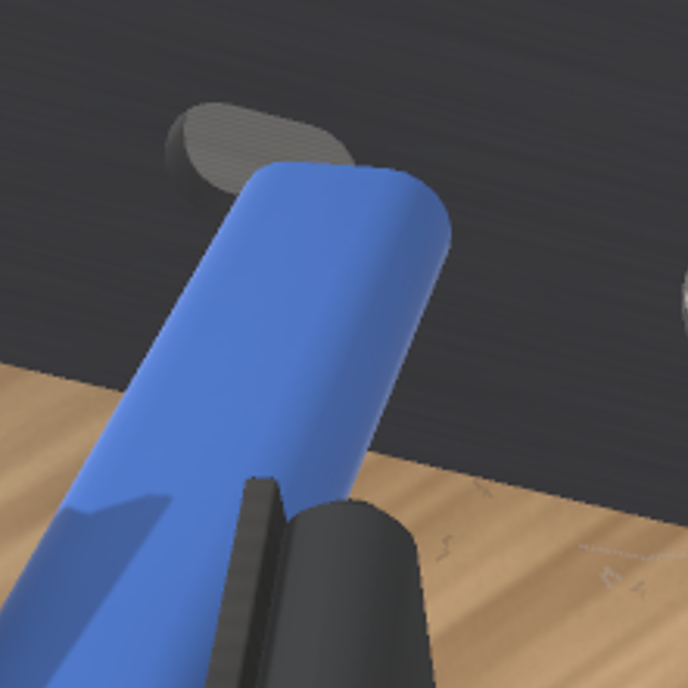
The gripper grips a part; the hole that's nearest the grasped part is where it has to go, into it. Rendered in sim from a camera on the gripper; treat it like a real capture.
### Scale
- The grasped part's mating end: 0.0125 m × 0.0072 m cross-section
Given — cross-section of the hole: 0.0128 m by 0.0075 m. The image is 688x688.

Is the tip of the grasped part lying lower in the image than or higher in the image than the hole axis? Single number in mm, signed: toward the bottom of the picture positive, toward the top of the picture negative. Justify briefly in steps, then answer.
Tip at [348, 216], hole at [261, 171]
Gap along the axis ≈ 15.0 mm
Pushed straight in, it lands at [383, 148]
Its miss has a component of 24.9 px toward the top of the picture
Scale that way ≈ 15.56 px/mm
Offset = 24.9 / 15.56 = 1.6 mm
Answer: -1.6

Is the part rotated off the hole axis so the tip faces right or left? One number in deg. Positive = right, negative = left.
7

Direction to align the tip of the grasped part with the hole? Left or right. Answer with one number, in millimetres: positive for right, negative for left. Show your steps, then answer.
Tip at [348, 216], hole at [261, 171]
Gap along the axis ≈ 15.0 mm
Pushed straight in, it lands at [383, 148]
Its miss has a component of 124.0 px right
Scale that way ≈ 15.19 px/mm
Offset = 124.0 / 15.19 = 8.2 mm
Answer: -8.2

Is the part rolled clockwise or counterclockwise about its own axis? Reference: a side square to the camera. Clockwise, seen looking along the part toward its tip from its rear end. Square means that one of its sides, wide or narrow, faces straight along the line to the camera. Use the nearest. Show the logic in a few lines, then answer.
Across its tip, its midline runs from [254, 209] to [442, 224]
Square to the camera, that would run from [259, 168] to [434, 264]
So it's rolled about 28° counterclockwise
Answer: Counterclockwise

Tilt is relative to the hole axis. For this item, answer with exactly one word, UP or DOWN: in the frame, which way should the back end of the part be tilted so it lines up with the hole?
UP

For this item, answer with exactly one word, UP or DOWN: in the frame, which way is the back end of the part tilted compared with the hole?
DOWN

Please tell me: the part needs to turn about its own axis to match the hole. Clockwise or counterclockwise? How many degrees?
13° clockwise

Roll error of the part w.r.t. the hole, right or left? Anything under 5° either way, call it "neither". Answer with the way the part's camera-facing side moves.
Left

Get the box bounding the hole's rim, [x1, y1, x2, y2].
[165, 102, 357, 237]

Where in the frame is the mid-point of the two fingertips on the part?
[123, 590]

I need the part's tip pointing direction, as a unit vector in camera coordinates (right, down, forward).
[0.17, -0.72, 0.68]

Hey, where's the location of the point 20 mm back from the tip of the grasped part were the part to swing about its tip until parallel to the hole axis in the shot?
[283, 338]
